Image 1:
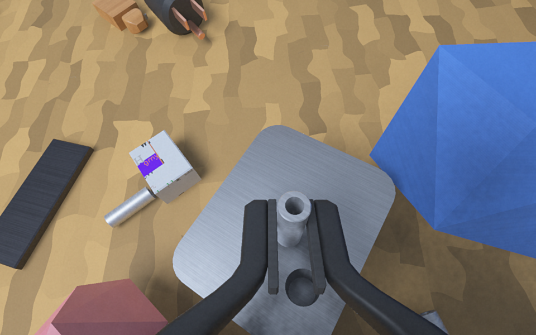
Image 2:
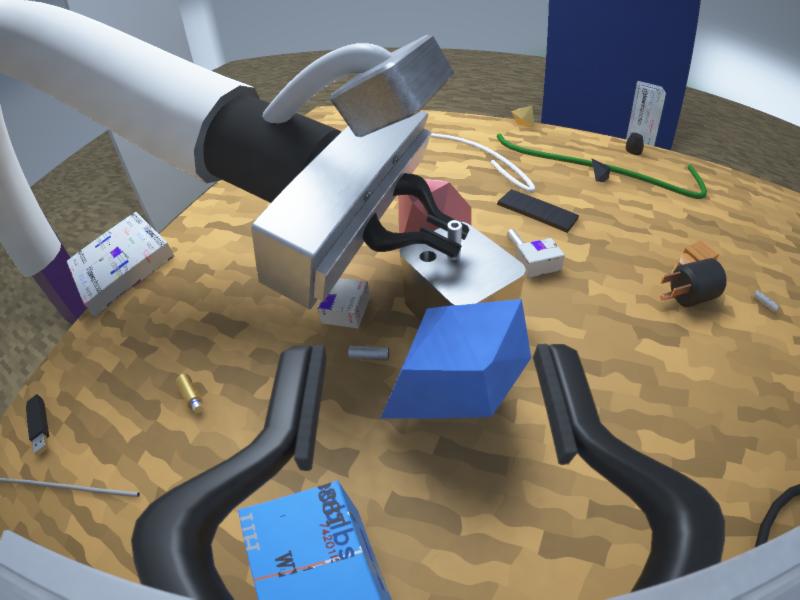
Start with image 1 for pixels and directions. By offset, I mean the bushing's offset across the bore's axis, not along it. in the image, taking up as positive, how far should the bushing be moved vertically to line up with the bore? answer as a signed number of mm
-14 mm
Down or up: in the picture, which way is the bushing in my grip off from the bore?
up
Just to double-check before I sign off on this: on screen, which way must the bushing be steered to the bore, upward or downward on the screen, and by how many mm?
Downward, 14 mm
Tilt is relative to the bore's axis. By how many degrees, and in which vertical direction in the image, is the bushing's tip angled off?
3° down
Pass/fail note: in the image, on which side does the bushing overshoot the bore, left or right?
Left
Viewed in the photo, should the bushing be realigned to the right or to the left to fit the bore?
Right
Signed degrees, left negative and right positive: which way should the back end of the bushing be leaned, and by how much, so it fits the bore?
-6°
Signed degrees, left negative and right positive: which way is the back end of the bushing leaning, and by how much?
+6°
